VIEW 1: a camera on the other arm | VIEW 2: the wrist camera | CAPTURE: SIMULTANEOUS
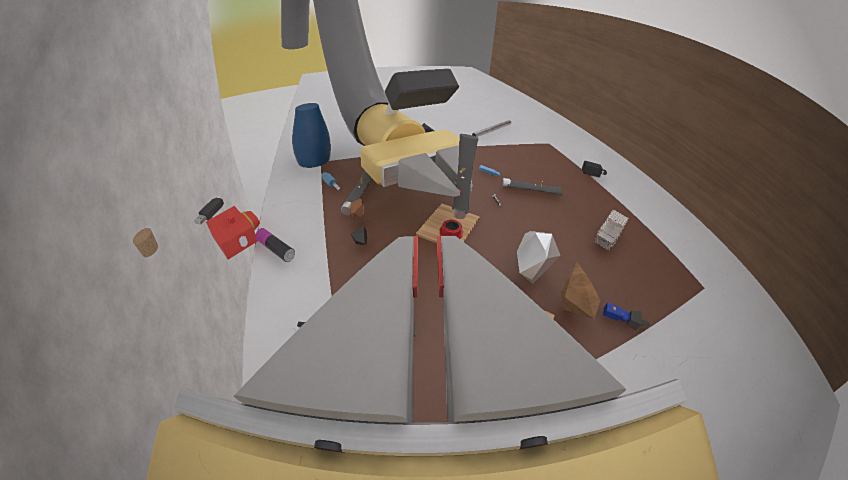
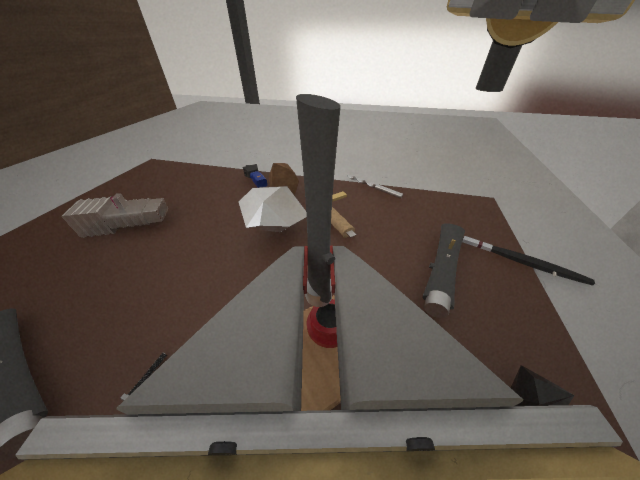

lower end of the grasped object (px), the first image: (459, 215)
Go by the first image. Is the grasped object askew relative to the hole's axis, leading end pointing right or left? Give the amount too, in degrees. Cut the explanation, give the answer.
1° right
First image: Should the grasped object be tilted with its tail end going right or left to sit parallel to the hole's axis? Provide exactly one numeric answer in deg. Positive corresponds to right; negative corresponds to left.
1
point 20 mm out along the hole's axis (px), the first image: (454, 208)
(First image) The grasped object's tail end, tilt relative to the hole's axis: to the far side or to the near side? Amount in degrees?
1° to the far side
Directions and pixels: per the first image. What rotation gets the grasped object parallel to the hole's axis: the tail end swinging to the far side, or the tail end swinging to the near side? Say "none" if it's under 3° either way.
none
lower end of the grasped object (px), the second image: (319, 295)
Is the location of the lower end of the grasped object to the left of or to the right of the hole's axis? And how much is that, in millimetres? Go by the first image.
5.7 mm right
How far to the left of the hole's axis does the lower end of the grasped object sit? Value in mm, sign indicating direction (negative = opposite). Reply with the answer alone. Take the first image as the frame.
-5.7
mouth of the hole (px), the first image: (452, 225)
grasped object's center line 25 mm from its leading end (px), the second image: (318, 259)
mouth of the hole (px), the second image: (329, 315)
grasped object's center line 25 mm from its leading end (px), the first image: (462, 193)
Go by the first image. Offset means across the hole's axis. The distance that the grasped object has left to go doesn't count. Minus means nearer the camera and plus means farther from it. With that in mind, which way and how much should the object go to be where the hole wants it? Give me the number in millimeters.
-1.4 mm
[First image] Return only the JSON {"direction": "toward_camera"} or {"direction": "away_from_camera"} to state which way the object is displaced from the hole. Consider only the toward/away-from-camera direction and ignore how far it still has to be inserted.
{"direction": "away_from_camera"}
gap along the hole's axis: 12.3 mm
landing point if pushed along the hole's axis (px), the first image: (458, 225)
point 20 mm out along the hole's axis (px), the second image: (330, 290)
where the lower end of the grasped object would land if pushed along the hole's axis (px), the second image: (319, 310)
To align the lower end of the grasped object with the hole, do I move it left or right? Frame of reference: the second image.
right
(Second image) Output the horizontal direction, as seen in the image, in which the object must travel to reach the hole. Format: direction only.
right
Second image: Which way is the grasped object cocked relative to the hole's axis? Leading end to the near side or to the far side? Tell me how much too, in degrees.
1° to the far side
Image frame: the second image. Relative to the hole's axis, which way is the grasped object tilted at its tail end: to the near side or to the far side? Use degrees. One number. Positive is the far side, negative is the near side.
-1
